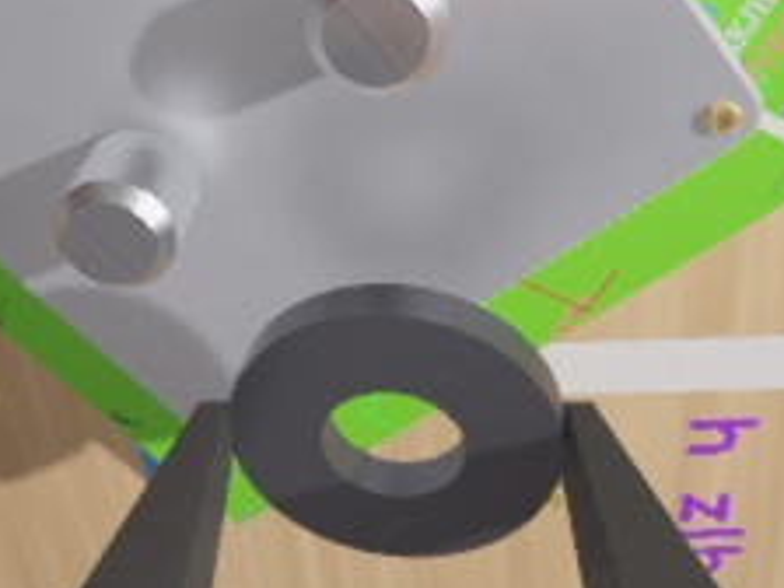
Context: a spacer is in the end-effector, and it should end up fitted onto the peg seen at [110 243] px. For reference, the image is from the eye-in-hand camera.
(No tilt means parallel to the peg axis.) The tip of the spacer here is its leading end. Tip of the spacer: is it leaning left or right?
Right.
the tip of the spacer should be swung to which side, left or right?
left
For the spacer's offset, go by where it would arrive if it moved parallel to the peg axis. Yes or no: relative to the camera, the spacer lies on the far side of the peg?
Yes
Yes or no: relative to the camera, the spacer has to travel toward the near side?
Yes
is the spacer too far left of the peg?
no
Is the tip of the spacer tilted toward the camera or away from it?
toward
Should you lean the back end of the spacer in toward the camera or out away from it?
toward
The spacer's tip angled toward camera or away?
toward
